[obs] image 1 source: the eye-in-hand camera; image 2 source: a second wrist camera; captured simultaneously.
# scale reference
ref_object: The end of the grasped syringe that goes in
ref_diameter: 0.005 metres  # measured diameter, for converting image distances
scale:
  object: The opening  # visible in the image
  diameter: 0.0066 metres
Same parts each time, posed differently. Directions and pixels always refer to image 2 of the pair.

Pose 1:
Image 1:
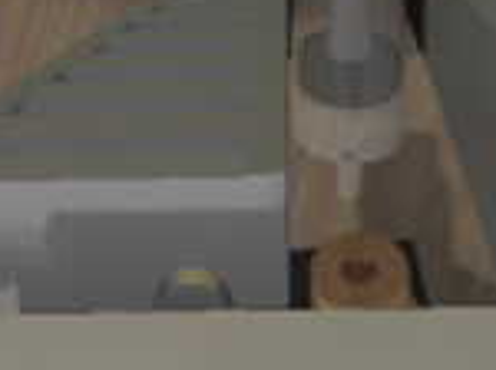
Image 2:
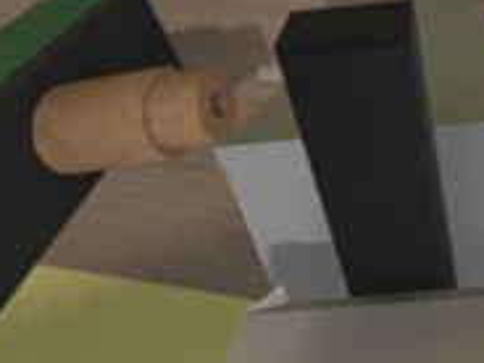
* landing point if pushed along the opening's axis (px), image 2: (233, 78)

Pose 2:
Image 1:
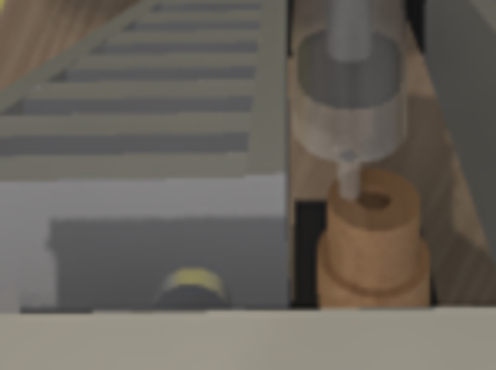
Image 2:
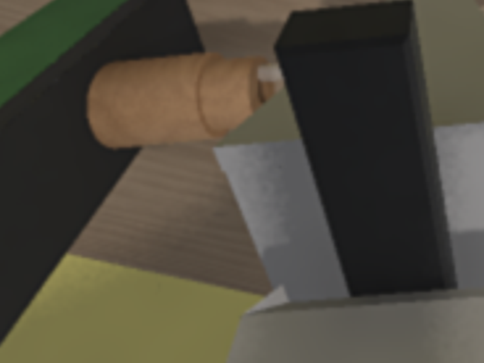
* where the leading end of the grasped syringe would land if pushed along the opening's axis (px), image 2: (258, 73)

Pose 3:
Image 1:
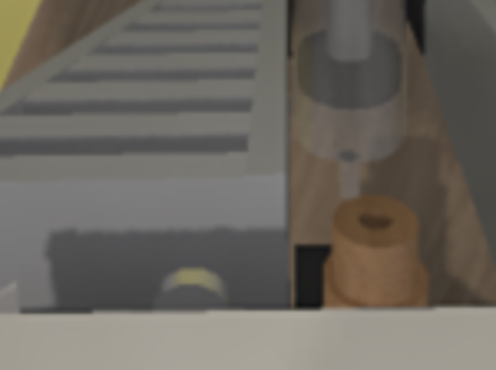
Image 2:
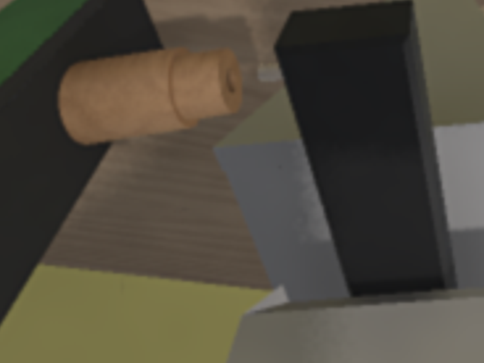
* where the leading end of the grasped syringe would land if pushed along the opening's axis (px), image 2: (216, 80)

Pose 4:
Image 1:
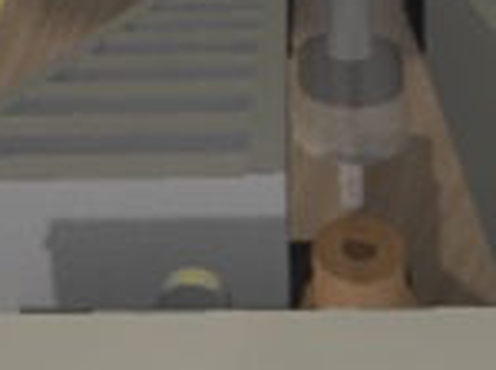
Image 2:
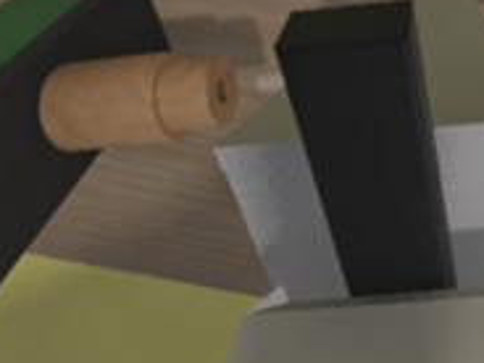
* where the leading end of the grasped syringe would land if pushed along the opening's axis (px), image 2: (221, 85)

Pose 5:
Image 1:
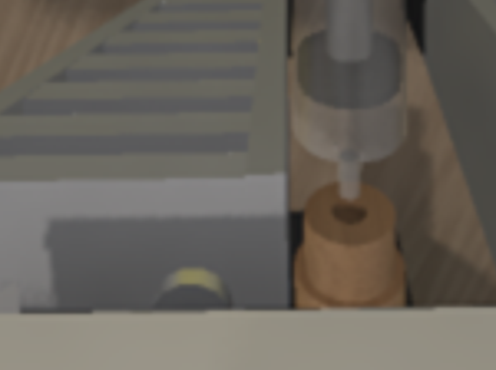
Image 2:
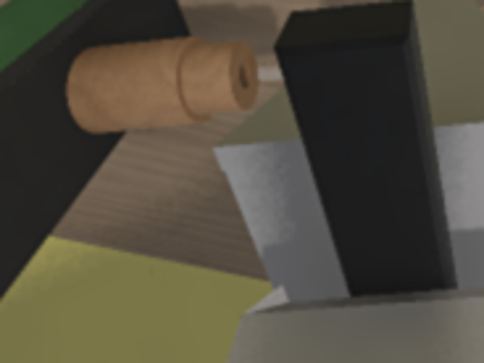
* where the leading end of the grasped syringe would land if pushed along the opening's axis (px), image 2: (244, 75)

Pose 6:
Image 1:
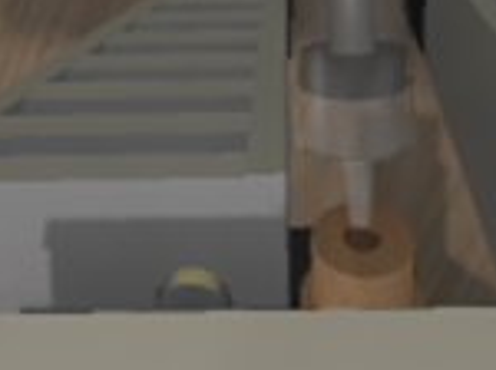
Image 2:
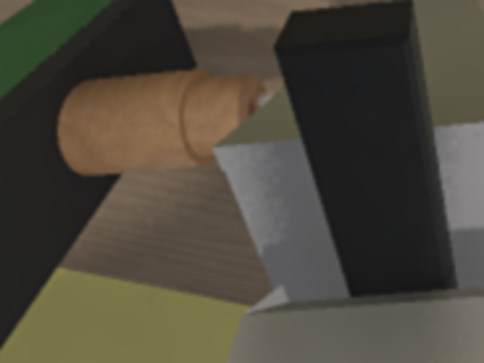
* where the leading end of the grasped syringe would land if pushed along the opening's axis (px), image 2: (257, 103)
